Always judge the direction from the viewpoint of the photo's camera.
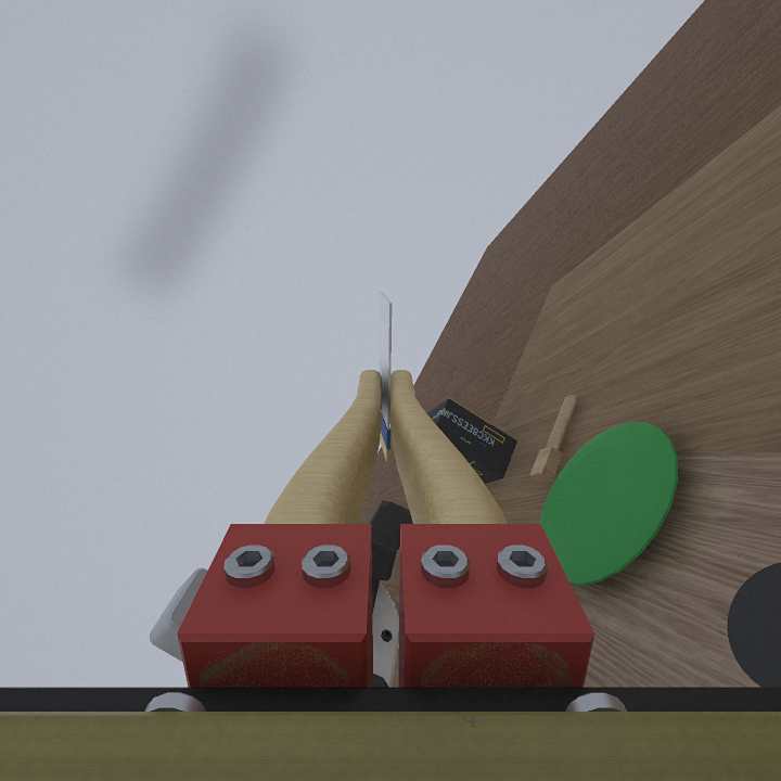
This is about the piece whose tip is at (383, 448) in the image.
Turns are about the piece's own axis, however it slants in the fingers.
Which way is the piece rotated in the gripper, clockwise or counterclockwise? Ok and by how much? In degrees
counterclockwise, 9°

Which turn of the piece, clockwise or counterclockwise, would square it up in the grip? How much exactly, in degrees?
clockwise, 9°
